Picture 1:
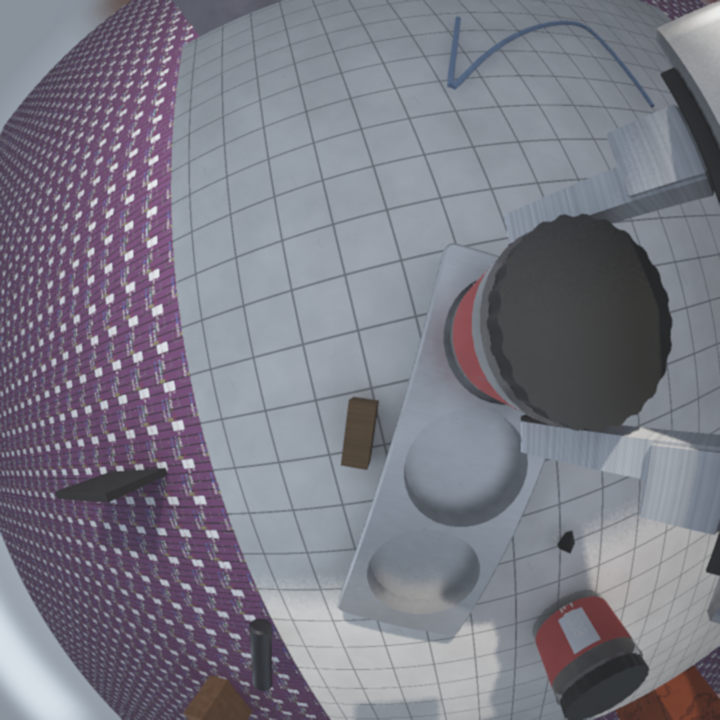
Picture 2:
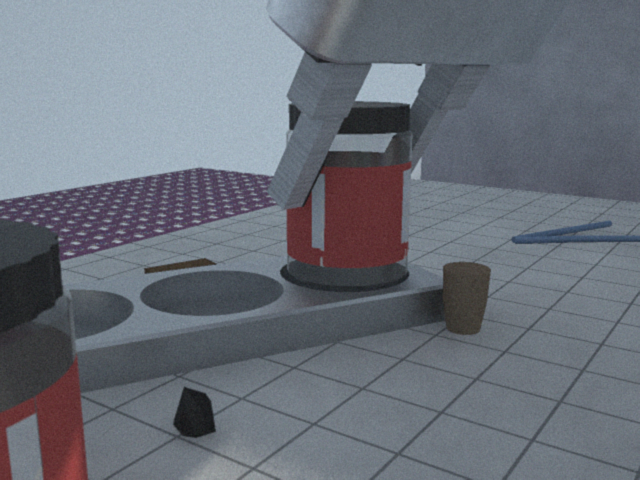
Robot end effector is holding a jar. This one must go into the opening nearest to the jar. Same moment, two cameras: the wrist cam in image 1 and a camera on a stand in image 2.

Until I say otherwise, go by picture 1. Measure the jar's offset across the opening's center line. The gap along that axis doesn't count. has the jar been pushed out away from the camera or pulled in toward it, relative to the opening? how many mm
pushed out away from the camera, 1.1 mm
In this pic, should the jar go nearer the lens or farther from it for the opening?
Nearer
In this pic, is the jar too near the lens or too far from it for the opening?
Too far
